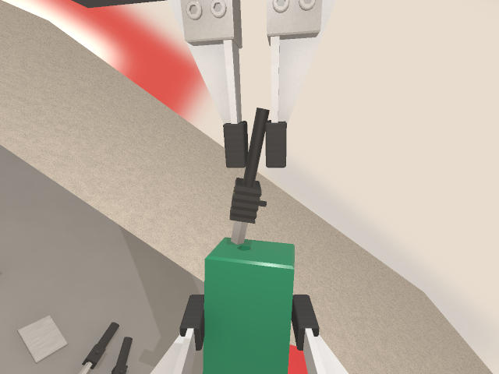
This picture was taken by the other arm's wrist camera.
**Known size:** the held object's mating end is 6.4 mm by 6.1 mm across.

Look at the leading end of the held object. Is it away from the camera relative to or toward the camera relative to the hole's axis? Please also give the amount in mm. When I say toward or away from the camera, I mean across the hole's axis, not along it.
Away, 6 mm

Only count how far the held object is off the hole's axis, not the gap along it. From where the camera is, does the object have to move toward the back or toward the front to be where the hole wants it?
front

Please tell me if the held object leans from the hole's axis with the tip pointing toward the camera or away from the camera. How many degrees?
Away, 13°

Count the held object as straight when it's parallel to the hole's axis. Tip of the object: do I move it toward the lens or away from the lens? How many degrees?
Toward the lens, 13°

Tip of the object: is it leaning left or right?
Left.

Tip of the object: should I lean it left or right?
Right.

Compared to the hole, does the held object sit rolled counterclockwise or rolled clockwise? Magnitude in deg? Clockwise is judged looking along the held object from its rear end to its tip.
Can't tell exactly from this view: probably between 9° counterclockwise and 44° counterclockwise. A closer look or another angle would help.
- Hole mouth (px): (244, 248)
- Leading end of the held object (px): (237, 241)
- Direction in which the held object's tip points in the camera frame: [-0.18, 0.93, 0.33]
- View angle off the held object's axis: 58°
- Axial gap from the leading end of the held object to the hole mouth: 1 mm
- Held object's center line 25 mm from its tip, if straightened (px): (238, 190)
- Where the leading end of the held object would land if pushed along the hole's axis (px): (237, 243)
